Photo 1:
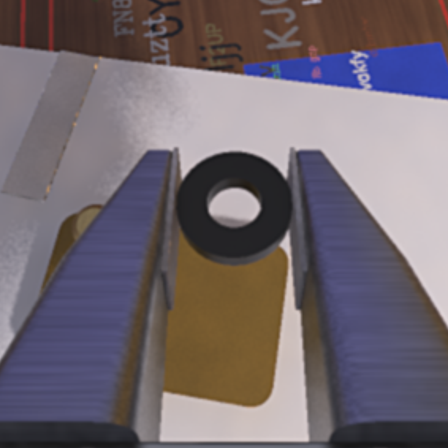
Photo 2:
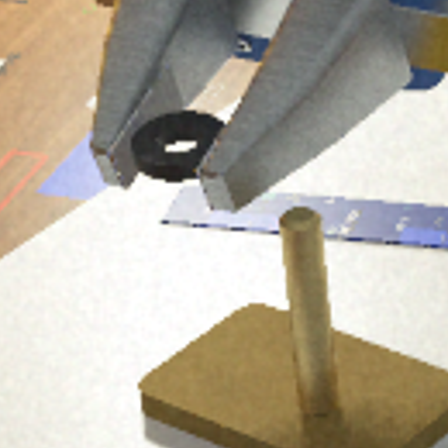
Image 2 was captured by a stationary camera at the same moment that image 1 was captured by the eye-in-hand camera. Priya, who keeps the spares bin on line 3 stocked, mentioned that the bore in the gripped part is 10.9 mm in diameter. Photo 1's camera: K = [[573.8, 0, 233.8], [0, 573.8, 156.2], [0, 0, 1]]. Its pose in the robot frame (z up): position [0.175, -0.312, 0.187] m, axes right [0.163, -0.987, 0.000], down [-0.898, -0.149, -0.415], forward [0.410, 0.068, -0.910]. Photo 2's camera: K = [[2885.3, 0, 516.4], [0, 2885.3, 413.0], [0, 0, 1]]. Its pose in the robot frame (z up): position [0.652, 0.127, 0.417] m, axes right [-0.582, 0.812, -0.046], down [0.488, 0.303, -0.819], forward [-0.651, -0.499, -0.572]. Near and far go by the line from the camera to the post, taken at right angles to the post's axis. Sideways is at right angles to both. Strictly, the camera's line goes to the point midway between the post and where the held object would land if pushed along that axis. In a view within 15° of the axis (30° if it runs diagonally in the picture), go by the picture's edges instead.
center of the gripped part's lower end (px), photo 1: (234, 211)
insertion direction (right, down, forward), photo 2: [0.05, 0.82, 0.57]
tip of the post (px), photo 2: (299, 214)
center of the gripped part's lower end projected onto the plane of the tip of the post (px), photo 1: (234, 225)
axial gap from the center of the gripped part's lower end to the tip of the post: 9 mm
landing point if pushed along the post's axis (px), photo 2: (187, 188)
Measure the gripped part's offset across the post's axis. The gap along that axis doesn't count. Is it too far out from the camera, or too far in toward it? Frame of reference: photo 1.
Too far in toward the camera, 12 mm.
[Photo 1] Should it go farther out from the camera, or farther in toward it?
Farther out from the camera, 12 mm.
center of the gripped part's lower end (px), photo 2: (182, 155)
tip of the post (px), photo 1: (93, 223)
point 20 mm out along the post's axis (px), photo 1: (69, 191)
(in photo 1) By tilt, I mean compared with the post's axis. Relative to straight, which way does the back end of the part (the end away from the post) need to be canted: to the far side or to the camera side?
Camera side
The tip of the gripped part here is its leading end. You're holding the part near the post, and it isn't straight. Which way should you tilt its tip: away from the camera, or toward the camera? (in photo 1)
away
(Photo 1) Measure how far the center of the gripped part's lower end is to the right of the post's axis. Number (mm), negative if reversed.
29
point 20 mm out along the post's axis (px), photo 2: (291, 141)
